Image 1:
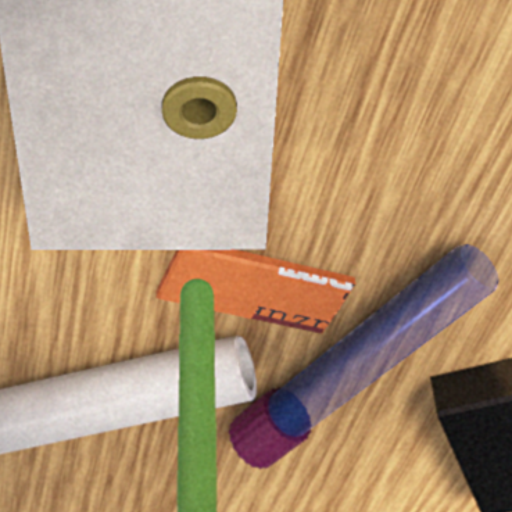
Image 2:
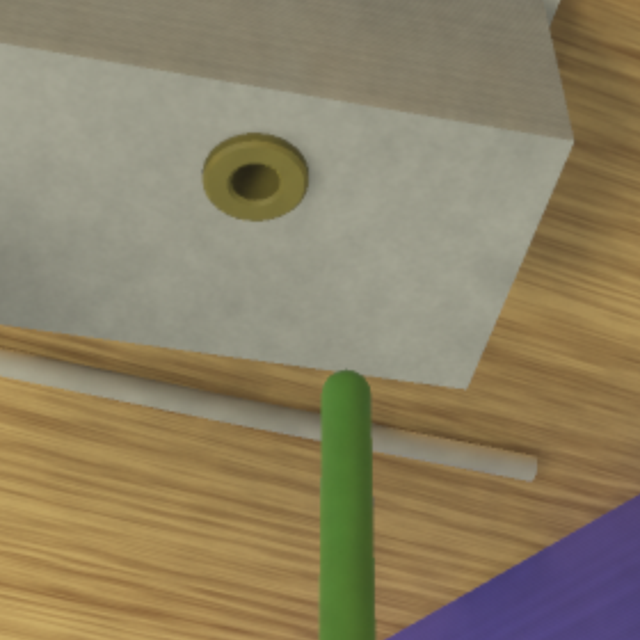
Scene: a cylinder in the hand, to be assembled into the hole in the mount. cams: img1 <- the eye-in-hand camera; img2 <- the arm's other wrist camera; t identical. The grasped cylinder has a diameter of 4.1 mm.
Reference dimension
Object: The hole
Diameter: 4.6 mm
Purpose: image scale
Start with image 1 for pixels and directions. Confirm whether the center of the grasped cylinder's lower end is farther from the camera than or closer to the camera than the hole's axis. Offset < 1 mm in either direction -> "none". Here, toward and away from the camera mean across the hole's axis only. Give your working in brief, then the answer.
Image 1: tip at (197, 282), hole at (199, 113)
Image 2: tip at (346, 376), hole at (255, 184)
Let g be the gap along the axis, d the offset away from image 1's camera, and s the offset to the right in image 1
s ≈ -0.5 mm
In image 1 it looks 20.5 mm out along the axis: 0.65 g + 0.76 d = 20.5
In image 2 it looks 7.7 mm across the axis (right is positive): 0.98 d + 0.18 s = 7.7
Solving: g = 22.2 mm, d = 7.9 mm
=> farther
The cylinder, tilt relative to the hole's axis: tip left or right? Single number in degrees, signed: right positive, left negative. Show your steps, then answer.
Tip at (197, 282)
30 mm back along its center line: (197, 503)
If it were straight, that would be at (198, 508)
The difference has a component of 1.6 px left
At about 9.87 px/mm, that's 1.6 / 9.87 = 0.2 mm
Its tail end leans asin(0.2 / 30) = 0° that way
=> 0
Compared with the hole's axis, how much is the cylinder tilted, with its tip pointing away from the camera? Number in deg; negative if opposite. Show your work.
If it were straight, the cylinder would be seen about 49° from end-on
It's seen about 48° from end-on
Its tail end leans 49 - 48 = 1° closer to the camera, so its tip points farther from the camera
=> 1
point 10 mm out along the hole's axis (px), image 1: (199, 166)
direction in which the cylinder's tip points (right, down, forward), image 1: [0.00, -0.68, 0.74]
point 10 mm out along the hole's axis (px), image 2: (254, 258)
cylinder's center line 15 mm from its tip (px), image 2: (346, 521)
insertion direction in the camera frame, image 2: [-0.03, -0.68, 0.74]
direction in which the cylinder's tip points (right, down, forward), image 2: [0.00, -0.68, 0.74]
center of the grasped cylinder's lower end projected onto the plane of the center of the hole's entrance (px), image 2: (337, 201)
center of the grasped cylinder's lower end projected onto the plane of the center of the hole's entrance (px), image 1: (196, 158)
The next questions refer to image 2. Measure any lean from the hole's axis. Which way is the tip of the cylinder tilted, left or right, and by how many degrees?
Right, 2 degrees
